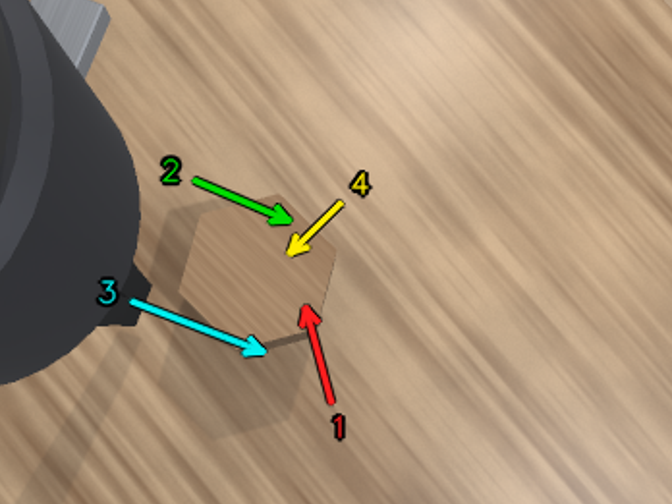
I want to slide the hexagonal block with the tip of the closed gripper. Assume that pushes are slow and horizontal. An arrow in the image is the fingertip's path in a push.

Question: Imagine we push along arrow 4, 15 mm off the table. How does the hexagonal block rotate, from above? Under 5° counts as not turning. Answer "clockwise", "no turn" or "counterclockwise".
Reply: no turn
